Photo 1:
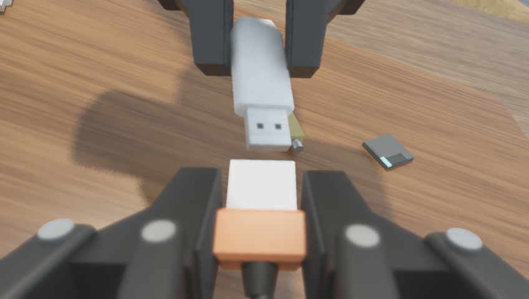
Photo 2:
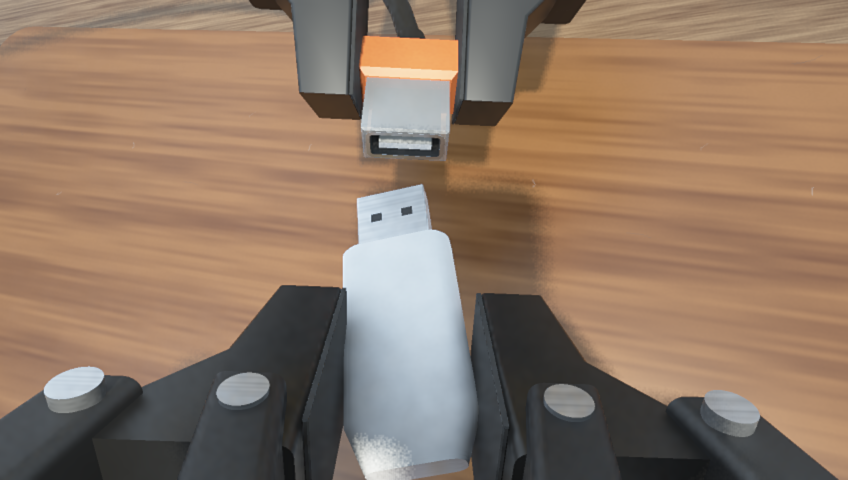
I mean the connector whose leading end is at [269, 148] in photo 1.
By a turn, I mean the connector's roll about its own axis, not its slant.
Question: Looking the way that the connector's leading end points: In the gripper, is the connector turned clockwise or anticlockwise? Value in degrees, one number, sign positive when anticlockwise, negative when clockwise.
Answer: 13.8
